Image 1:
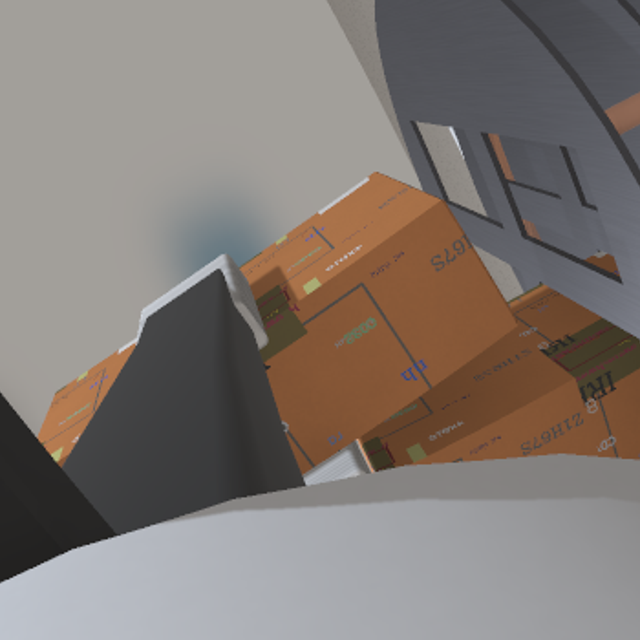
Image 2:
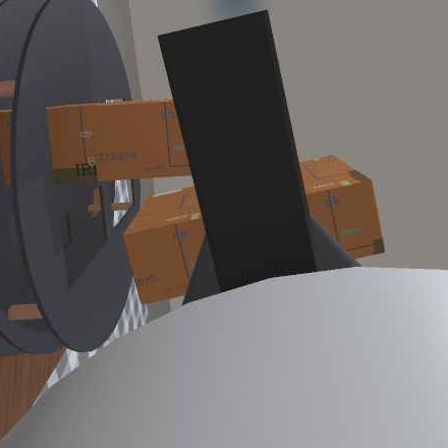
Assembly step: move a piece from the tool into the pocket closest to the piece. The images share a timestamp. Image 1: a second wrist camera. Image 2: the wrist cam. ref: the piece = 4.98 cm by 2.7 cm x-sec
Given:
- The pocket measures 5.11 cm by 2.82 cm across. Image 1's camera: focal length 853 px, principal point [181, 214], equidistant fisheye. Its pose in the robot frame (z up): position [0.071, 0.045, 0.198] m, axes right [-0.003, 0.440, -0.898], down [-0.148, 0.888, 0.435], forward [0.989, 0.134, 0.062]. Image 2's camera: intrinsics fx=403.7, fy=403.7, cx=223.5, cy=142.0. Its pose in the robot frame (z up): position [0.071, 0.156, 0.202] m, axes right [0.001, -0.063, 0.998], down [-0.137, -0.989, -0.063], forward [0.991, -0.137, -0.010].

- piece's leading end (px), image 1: [441, 237]
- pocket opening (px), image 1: [545, 199]
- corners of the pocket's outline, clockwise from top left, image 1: [480, 131], [575, 148], [623, 284], [522, 237]
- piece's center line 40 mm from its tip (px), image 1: [276, 353]
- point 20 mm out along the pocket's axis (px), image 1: [464, 241]
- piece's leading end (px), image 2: [144, 243]
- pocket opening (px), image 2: [87, 230]
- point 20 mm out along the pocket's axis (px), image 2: [133, 228]
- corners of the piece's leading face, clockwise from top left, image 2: [147, 197], [161, 248], [140, 303], [122, 236]
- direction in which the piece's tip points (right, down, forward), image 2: [-0.97, 0.22, 0.03]
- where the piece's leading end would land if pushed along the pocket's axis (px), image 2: [83, 247]
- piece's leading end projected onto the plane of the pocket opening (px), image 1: [549, 182]
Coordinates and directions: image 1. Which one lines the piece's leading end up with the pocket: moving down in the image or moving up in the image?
down
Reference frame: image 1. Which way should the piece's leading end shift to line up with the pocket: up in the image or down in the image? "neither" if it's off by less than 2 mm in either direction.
down
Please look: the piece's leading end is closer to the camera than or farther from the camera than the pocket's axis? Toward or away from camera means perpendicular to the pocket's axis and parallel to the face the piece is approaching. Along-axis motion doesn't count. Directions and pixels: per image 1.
closer
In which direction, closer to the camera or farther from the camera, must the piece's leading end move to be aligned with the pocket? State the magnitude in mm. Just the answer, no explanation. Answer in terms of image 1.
farther, 7.2 mm
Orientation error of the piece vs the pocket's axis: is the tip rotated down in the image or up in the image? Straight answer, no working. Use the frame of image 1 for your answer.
up
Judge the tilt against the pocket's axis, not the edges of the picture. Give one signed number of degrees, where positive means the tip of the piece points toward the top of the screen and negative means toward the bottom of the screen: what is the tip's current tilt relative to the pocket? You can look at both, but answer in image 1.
9
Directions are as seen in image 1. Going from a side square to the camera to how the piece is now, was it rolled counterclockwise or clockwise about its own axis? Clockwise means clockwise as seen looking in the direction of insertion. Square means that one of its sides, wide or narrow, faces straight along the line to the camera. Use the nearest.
clockwise
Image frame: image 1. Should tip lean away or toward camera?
away
